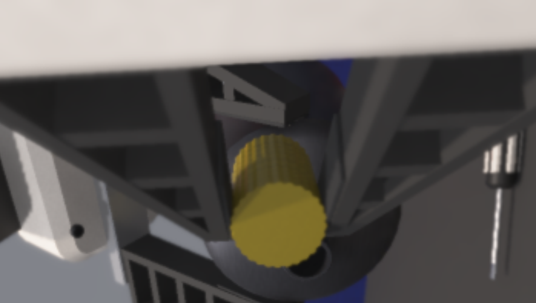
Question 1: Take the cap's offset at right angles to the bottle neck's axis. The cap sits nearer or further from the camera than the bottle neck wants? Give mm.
Nearer, 23 mm.

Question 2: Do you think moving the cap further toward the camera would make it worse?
Yes

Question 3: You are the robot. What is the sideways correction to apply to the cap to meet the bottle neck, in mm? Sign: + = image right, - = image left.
+5 mm

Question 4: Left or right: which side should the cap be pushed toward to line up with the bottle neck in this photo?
right

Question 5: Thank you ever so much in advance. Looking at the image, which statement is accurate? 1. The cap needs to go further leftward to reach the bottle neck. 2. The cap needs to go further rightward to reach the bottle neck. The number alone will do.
2
